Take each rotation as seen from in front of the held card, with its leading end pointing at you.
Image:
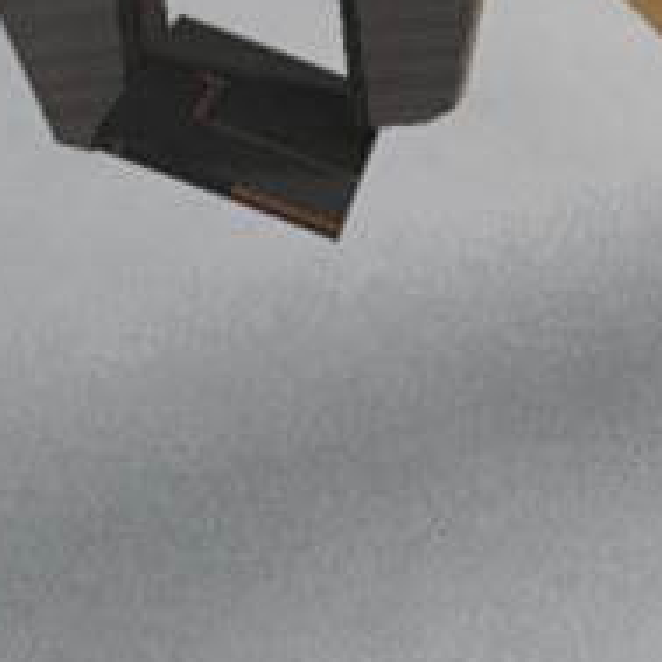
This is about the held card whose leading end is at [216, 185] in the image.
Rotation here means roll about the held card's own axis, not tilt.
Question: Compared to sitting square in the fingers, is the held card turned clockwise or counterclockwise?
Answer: Clockwise
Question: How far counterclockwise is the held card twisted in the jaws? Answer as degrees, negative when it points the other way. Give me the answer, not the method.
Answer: -27.1
